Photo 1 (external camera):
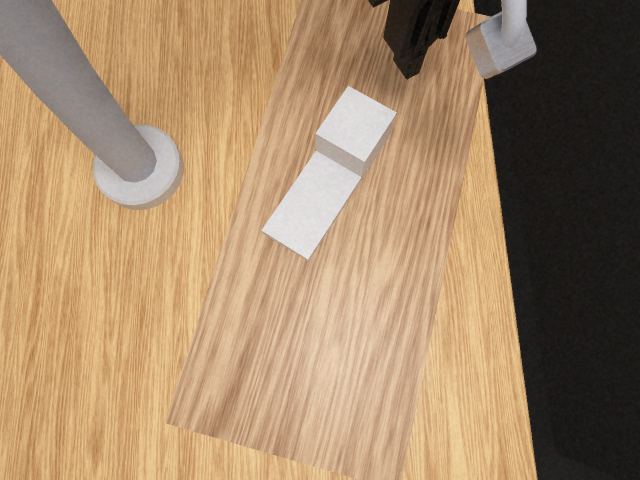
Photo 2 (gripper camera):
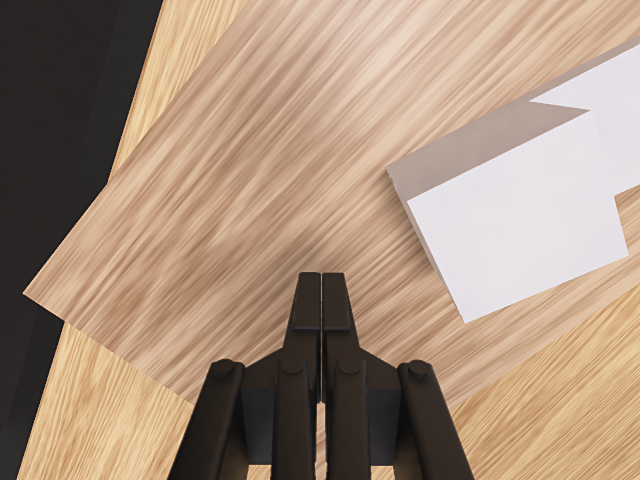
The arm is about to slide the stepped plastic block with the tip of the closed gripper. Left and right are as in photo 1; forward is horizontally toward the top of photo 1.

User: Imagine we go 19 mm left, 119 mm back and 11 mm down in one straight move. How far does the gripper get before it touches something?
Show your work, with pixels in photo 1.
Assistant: Path of the gripper's tip: (406, 66) to (389, 184)
Height above the table: 65 mm to 53 mm
Nothing is in the way.
Answer: All the way
